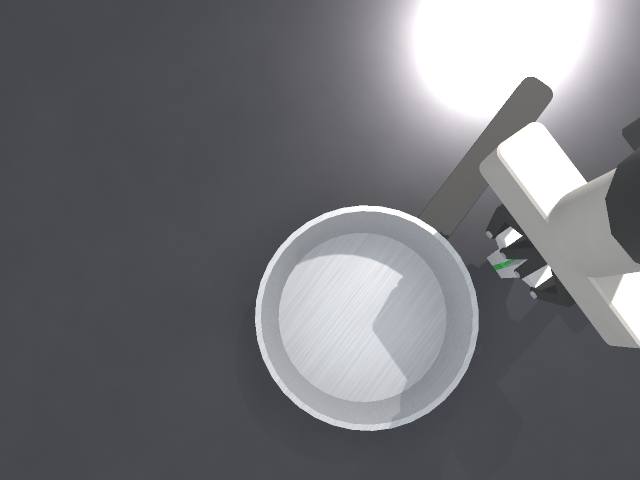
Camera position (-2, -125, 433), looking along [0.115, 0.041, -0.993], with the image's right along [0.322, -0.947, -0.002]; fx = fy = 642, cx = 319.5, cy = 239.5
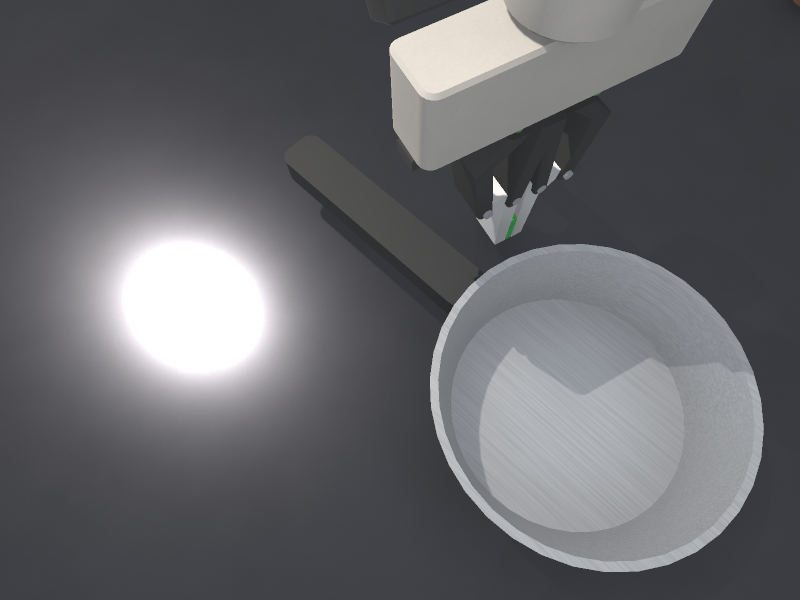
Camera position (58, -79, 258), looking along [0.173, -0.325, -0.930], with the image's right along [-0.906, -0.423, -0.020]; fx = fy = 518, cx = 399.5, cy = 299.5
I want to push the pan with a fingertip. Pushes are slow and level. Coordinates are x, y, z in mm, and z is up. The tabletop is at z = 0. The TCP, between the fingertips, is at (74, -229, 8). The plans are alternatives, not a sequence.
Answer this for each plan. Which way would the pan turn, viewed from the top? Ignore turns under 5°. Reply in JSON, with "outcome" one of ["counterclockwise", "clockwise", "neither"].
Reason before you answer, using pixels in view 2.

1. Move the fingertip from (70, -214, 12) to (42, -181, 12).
Center of mass: (556, 387)
Path: (496, 245) to (526, 320)
The line of the push goes through the center of mass.
That leaves almost no lever to turn it.
Answer: {"outcome": "neither"}

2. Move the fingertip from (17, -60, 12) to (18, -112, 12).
Center of mass: (556, 387)
Path: (483, 593) to (524, 472)
Looking along the push, its line passes 1 mm left of the center of mass.
That leaves almost no lever to turn it.
Answer: {"outcome": "neither"}
